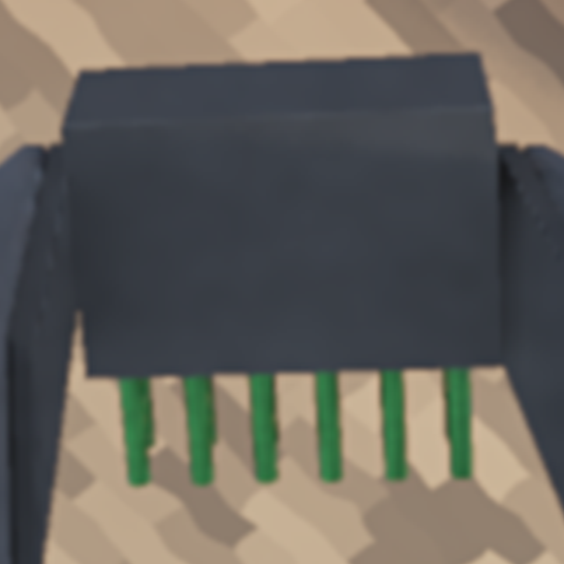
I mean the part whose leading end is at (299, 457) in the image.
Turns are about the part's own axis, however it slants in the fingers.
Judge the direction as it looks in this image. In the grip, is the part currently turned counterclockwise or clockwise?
Clockwise
